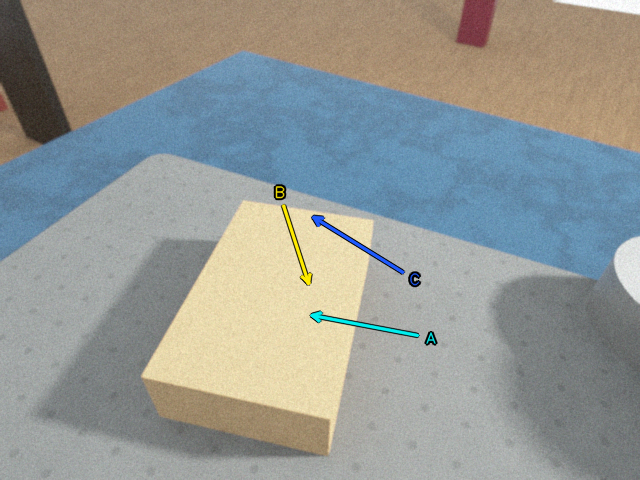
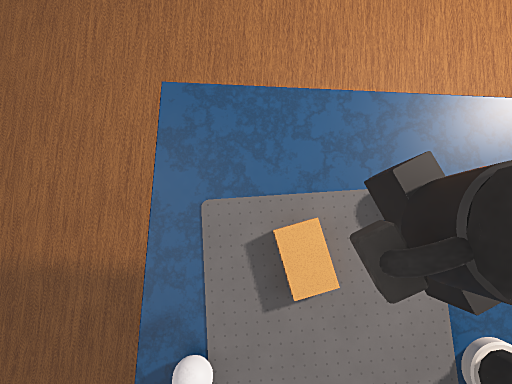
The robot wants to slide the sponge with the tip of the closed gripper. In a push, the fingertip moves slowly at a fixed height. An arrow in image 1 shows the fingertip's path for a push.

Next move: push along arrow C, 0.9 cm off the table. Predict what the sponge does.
It slides, and turns counterclockwise by about 30° (seen from above).
